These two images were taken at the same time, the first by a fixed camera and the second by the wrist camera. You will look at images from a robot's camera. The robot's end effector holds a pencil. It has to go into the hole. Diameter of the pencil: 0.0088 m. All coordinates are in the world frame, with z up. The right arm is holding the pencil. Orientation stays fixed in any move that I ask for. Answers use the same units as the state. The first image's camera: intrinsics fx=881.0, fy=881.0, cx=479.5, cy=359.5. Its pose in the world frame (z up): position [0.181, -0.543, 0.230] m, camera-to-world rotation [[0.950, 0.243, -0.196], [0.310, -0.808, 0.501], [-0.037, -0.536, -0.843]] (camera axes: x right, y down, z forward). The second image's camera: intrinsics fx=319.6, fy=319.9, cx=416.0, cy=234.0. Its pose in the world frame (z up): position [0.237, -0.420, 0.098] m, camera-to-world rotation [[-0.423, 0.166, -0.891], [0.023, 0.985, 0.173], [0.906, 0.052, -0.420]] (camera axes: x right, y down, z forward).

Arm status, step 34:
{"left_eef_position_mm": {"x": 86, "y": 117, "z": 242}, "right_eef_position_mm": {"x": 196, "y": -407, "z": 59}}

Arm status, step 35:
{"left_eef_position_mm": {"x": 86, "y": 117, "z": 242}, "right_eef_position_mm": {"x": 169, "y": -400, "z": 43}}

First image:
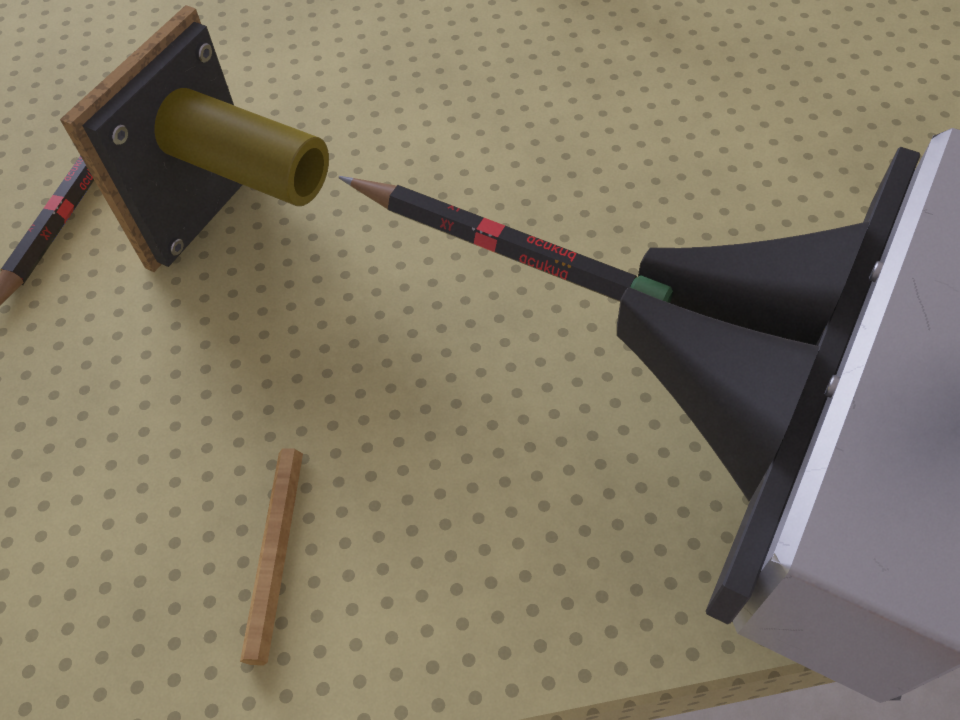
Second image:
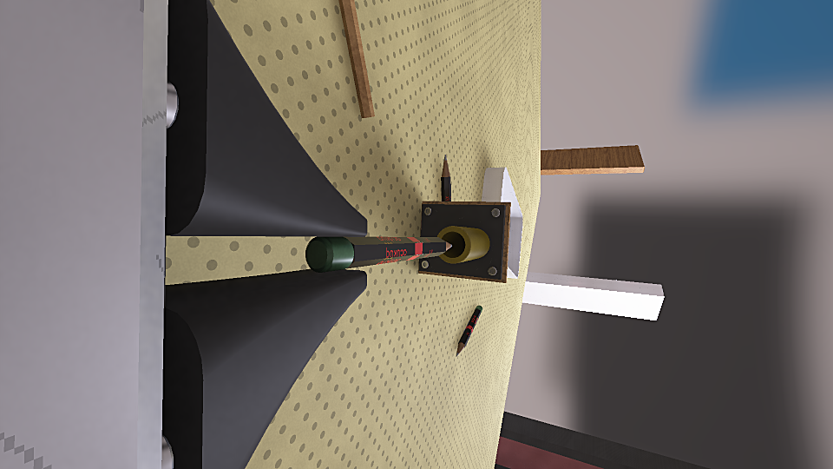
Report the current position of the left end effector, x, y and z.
{"x": 86, "y": 117, "z": 242}
